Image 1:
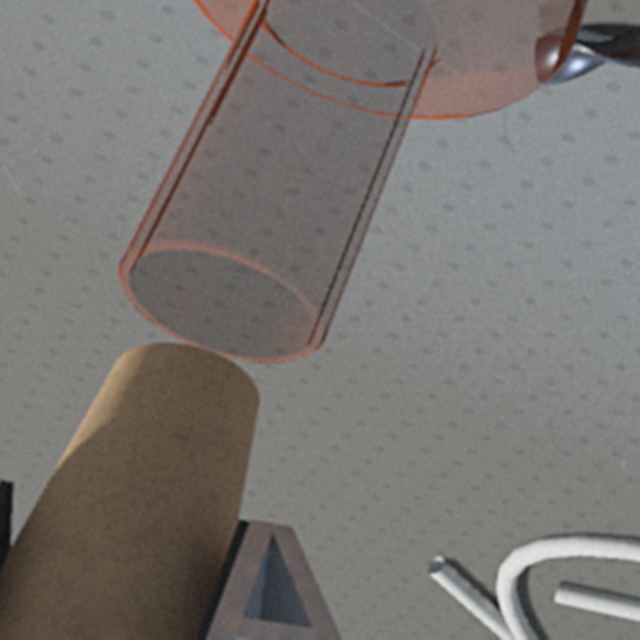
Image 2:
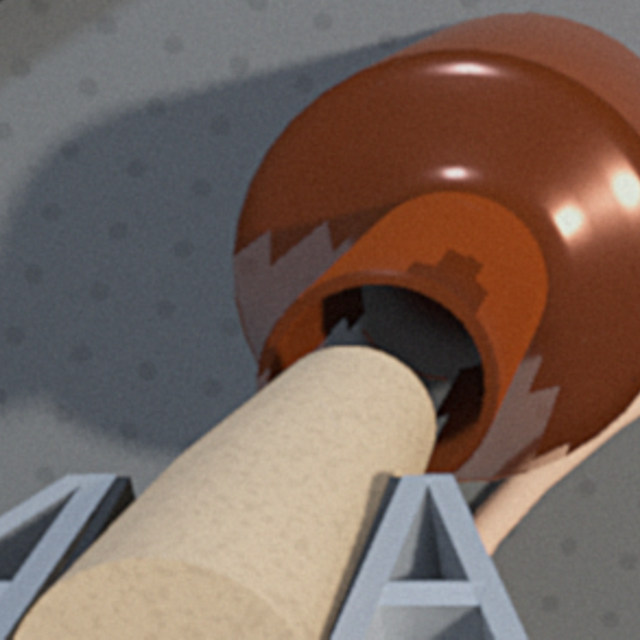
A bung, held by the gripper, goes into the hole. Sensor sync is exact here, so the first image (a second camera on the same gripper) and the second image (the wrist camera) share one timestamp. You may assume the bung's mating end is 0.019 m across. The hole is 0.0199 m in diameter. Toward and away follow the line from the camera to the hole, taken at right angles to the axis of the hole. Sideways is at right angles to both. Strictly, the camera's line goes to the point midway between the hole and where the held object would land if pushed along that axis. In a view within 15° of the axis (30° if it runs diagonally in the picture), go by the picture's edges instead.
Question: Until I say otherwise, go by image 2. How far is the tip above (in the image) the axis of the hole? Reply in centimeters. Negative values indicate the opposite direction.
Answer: -0.04
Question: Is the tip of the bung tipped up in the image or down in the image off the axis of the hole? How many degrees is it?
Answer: up, 8°
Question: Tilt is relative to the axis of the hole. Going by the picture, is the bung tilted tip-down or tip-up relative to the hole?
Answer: tip-up
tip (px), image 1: (186, 388)
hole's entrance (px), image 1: (222, 306)
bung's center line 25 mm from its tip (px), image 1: (104, 614)
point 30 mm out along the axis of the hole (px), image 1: (103, 572)
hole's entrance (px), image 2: (378, 386)
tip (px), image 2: (352, 423)
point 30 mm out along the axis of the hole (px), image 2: (300, 495)
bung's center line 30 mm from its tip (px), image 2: (226, 602)
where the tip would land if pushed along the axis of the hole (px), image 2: (376, 390)
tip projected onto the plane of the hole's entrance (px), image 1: (224, 305)
